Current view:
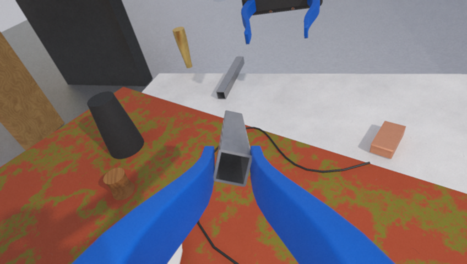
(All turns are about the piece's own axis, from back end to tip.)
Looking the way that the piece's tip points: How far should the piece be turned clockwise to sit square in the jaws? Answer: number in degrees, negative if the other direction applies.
-12
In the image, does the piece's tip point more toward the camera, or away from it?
away
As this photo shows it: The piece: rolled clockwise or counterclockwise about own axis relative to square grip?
clockwise
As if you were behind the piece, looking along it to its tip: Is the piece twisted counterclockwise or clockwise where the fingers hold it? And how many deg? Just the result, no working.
12 deg clockwise
